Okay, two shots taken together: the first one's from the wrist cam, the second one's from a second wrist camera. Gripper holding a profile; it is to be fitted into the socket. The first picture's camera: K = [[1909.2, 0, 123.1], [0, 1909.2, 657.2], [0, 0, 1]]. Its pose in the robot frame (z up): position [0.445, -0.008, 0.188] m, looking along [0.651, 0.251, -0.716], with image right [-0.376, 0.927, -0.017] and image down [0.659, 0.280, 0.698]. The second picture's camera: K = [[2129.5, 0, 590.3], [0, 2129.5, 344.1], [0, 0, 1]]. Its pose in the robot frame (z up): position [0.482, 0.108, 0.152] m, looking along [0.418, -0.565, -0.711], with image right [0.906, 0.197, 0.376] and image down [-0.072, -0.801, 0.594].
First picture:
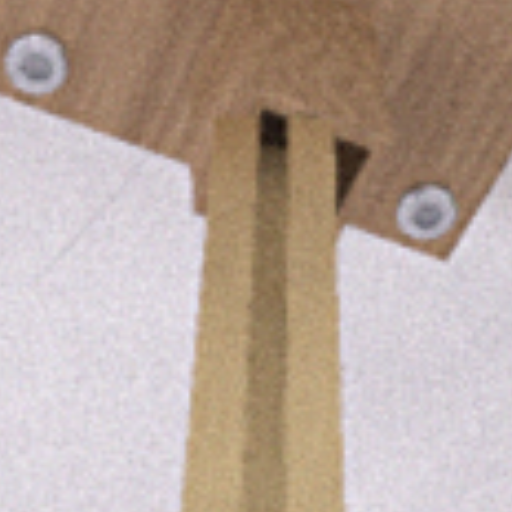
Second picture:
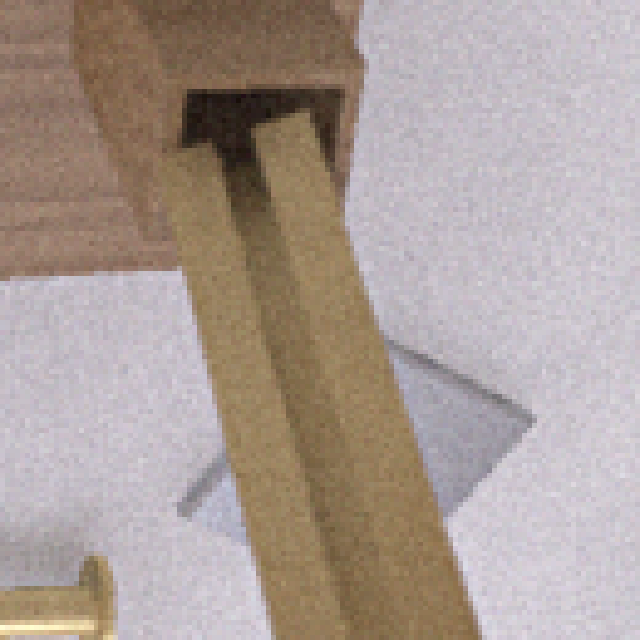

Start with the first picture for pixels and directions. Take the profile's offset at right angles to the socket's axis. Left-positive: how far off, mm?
1.7 mm

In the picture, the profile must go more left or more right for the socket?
More right

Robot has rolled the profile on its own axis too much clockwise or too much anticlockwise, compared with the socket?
anticlockwise

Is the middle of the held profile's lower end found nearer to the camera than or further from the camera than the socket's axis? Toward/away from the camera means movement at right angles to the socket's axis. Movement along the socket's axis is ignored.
nearer

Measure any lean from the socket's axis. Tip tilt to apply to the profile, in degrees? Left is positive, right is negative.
+2.4°

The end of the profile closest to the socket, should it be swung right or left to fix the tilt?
It should be swung left.

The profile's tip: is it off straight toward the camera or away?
Away, by 6.2°.

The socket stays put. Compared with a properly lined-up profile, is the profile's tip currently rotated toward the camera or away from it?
The tip is rotated 6.2° away from the camera.
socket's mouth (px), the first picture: (291,179)
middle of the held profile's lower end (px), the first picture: (271,172)
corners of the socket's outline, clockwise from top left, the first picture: (262,107), (372,150), (319,247), (212,207)
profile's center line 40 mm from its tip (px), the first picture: (264,413)
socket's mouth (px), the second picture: (257,157)
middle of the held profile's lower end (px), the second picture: (252,192)
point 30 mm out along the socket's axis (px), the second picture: (402,449)
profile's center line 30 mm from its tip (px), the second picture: (350,529)
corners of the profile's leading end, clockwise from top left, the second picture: (154,159), (306,110), (344,223), (200,270)
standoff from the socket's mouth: 0.9 mm
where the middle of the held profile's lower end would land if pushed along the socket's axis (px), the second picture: (248,185)
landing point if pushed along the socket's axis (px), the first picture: (271,167)
